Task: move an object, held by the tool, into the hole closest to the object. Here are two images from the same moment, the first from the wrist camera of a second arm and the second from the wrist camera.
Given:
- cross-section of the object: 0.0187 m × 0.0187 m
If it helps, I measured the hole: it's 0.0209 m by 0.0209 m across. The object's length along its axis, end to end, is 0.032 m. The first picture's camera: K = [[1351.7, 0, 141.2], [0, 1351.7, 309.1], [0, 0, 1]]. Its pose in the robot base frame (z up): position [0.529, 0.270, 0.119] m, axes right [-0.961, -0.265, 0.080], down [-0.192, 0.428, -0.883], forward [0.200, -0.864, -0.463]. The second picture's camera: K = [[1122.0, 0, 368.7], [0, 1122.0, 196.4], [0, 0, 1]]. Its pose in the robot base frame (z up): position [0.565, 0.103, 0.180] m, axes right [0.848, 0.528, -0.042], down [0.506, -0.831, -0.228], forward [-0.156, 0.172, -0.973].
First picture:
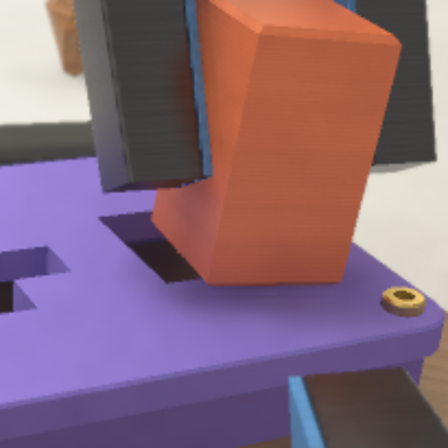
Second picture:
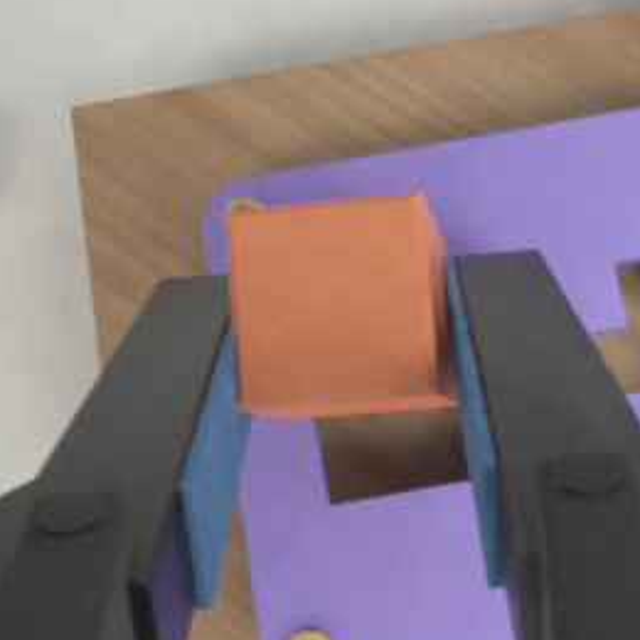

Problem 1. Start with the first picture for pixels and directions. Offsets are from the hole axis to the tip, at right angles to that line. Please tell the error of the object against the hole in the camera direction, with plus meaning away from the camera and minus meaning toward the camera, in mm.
-6.2 mm
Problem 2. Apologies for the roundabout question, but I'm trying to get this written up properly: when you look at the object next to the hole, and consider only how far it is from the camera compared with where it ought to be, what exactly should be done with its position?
Move it farther from the camera
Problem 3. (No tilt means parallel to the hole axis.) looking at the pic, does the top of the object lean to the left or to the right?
right
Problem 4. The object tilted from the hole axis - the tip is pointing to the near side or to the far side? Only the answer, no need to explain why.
Near side
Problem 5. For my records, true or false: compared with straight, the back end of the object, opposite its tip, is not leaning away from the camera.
False
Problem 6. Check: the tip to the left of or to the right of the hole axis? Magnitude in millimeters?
5.8 mm right
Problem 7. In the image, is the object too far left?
No
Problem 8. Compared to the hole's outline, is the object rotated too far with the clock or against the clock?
with
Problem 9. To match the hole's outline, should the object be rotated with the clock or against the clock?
against
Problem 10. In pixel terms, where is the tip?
[242, 256]
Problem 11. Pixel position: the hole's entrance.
[200, 239]
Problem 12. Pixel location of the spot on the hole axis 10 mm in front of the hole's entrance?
[208, 169]
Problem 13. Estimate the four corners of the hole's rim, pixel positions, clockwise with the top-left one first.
[96, 217], [229, 200], [308, 262], [166, 283]
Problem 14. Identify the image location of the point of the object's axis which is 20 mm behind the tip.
[275, 108]
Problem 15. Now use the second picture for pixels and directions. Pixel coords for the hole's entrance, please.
[400, 400]
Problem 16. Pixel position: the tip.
[374, 332]
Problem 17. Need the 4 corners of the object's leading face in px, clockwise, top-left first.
[300, 268], [439, 255], [452, 398], [309, 410]
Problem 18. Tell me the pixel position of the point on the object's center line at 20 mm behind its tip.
[348, 313]
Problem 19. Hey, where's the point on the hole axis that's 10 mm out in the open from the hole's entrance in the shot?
[399, 395]
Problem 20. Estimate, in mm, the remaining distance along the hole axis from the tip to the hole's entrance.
1.1 mm
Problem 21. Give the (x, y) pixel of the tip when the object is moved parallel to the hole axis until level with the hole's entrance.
[375, 333]
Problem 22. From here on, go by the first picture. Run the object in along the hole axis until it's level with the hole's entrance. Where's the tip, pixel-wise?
[241, 264]
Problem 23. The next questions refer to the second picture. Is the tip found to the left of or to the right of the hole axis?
Left
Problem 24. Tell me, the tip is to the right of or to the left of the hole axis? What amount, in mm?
3.0 mm left
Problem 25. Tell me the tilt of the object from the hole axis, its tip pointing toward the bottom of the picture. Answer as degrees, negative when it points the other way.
-1
